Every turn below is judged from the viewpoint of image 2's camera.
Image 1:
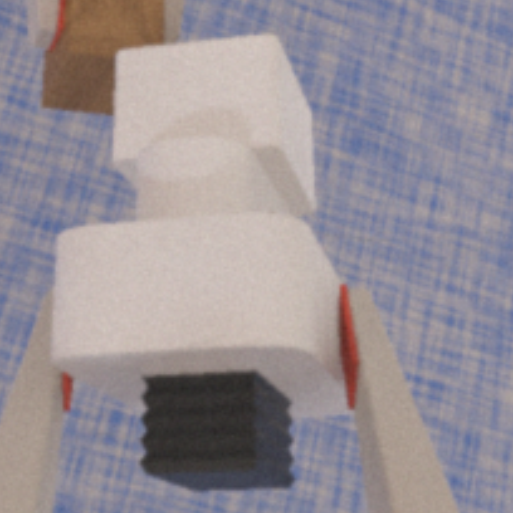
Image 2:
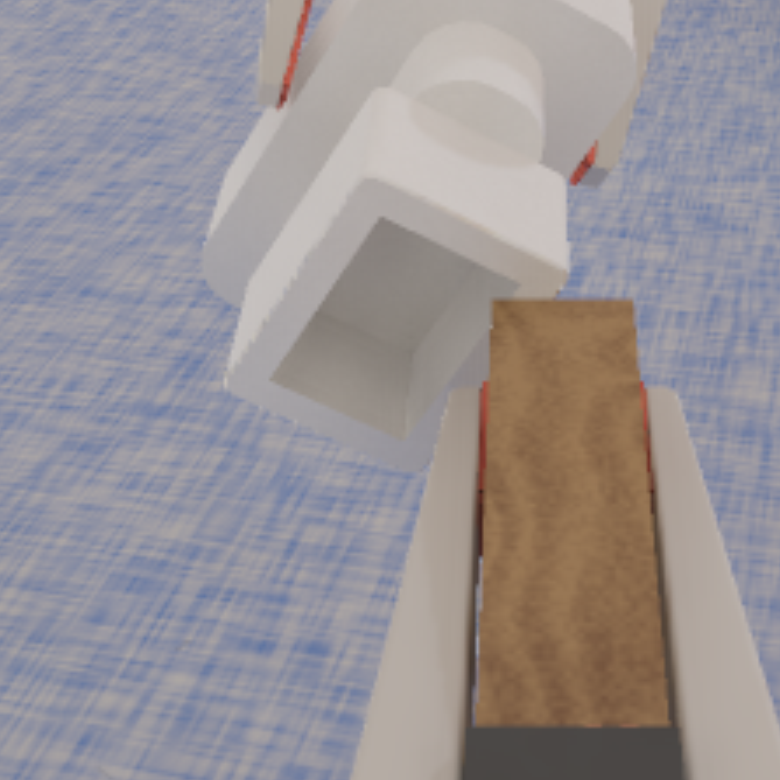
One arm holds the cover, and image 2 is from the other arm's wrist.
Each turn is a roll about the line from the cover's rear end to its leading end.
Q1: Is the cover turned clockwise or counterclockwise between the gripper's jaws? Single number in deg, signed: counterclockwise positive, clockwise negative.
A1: -14.7
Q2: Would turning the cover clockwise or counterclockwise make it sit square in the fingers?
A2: Counterclockwise
